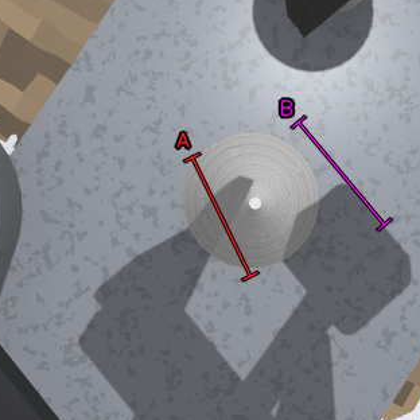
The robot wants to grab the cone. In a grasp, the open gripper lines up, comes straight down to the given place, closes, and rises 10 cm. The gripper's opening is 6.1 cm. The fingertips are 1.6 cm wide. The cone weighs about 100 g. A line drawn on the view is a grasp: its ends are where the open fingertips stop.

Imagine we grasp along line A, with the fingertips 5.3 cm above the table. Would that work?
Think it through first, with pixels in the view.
Open fingertips: [192, 157] and [250, 276]
Way in: clear.
The fingers overlap it by 0.9 cm from their tips.
They meet a corner or a slope.
That's too steep for friction to hold.
Answer: No
